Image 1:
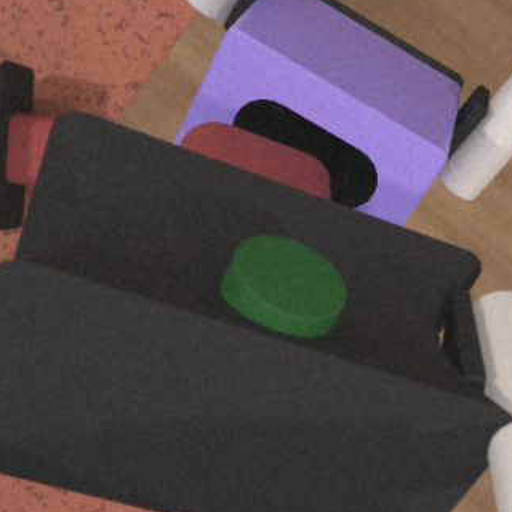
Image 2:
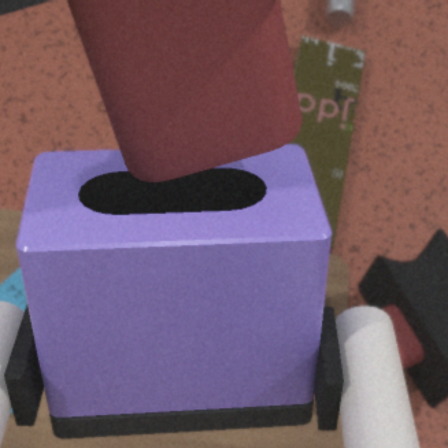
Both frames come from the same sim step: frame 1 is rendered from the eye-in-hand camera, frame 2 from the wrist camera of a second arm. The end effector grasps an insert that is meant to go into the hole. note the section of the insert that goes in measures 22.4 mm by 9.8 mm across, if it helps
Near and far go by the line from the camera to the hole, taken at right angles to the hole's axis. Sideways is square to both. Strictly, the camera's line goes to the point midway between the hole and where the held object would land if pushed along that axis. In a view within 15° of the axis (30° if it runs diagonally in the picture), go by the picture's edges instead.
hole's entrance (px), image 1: [305, 155]
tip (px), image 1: [256, 165]
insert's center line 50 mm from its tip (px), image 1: [231, 425]
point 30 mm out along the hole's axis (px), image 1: [249, 261]
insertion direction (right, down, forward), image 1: [0.18, -0.53, 0.83]
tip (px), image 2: [215, 148]
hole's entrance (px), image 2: [173, 190]
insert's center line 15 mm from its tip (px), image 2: [183, 29]
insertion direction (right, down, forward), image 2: [-0.01, 0.77, 0.64]
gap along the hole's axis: 3.9 mm
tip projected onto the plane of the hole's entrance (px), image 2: [215, 175]
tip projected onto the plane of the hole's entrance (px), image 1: [263, 153]

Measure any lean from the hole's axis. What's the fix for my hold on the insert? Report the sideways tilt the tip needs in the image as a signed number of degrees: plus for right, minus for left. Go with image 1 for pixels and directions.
13°

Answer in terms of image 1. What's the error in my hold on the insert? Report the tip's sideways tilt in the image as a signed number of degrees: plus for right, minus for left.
-13°

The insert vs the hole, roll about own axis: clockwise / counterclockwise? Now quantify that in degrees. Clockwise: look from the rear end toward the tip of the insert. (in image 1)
counterclockwise, 4°

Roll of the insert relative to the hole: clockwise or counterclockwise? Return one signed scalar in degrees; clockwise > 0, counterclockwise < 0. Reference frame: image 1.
-4

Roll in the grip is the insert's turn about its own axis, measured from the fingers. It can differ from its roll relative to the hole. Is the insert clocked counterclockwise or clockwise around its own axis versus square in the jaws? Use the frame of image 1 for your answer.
clockwise

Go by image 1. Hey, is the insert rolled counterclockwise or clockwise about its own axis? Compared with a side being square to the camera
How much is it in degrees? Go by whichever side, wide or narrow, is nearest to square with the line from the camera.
clockwise, 16°

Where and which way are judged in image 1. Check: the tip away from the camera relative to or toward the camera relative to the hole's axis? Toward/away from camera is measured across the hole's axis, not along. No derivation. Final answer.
away

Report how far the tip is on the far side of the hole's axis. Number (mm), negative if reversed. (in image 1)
3.2

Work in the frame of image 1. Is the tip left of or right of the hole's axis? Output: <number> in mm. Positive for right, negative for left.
-5.4

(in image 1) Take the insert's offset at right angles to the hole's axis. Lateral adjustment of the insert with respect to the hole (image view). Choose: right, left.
Right
